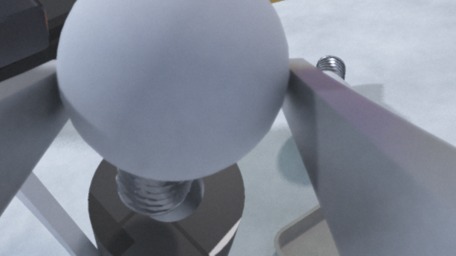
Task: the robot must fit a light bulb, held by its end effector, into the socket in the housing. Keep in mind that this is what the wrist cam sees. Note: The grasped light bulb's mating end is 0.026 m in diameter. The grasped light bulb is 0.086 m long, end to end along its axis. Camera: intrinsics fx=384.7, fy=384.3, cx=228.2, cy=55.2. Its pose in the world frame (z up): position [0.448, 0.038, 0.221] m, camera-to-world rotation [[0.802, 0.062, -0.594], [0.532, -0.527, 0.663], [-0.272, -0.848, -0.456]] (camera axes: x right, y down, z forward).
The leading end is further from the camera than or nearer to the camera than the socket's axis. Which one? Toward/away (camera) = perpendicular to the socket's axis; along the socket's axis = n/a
Nearer

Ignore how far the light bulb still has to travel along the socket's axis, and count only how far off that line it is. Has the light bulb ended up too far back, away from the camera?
No

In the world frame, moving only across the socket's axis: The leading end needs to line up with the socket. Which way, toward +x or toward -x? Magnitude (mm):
+x, 0.3 mm

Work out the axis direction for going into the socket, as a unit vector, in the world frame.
[-0.46, 0.00, -0.89]

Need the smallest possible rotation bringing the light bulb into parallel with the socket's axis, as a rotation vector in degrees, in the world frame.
[3, -5, -2]

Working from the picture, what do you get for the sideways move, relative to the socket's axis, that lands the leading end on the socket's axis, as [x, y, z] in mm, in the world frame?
[0.3, 9.4, -0.2]

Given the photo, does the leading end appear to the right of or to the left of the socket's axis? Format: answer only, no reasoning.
Left

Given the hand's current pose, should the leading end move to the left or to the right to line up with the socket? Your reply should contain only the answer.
Right
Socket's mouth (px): (170, 187)
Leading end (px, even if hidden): (153, 182)
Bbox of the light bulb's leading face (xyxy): [118, 152, 186, 214]
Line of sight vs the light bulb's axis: 29 degrees
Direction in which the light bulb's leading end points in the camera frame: [-0.23, 0.72, 0.66]
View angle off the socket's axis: 28 degrees
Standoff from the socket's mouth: 18.3 mm
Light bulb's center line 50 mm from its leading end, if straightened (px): (153, 86)
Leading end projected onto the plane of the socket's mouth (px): (153, 205)
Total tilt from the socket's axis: 6 degrees
